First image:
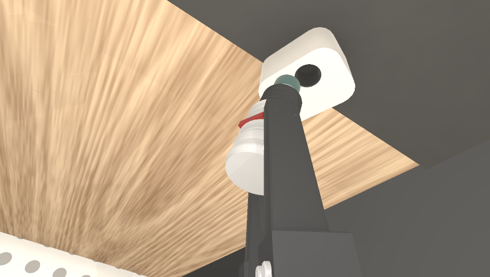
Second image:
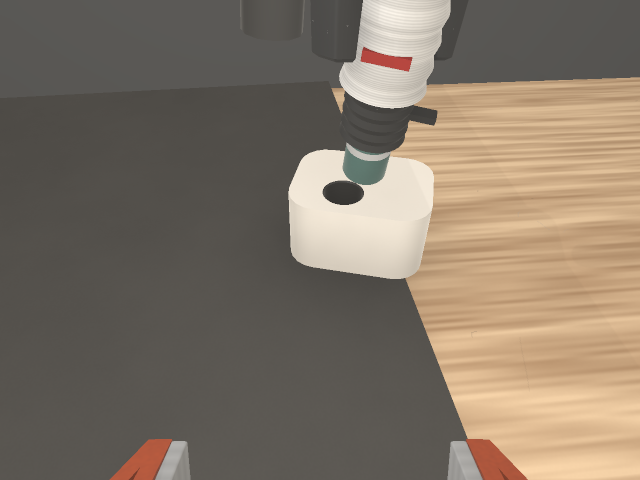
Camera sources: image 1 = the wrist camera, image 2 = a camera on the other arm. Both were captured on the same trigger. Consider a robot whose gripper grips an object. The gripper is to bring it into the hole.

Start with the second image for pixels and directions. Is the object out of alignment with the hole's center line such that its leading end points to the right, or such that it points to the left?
left
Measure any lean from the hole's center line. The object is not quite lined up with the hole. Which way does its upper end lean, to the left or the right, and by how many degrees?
To the right, 5°
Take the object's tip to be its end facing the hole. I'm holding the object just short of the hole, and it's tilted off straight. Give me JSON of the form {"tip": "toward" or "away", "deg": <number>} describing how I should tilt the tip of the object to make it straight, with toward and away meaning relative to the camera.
{"tip": "toward", "deg": 9}
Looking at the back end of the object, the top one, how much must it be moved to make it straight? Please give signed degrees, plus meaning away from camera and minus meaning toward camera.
+9°
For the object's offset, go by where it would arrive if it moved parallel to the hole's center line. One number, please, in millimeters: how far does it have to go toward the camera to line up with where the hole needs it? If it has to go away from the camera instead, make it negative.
-11.9 mm
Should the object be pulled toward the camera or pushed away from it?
pushed
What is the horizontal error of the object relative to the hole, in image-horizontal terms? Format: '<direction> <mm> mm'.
right 7.0 mm
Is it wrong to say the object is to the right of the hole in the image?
No
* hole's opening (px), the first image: (307, 76)
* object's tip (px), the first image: (287, 86)
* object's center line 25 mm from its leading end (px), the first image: (278, 109)
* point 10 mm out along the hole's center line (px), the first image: (308, 84)
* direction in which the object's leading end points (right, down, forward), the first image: [0.30, -0.64, 0.71]
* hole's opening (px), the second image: (343, 192)
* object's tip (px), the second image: (363, 170)
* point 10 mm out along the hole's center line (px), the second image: (344, 171)
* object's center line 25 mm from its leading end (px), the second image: (376, 112)
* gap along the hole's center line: 18.7 mm
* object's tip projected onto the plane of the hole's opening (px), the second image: (360, 211)
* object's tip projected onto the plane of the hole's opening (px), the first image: (287, 69)
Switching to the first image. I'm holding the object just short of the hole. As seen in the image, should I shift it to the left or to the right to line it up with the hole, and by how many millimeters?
To the right, 12.5 mm
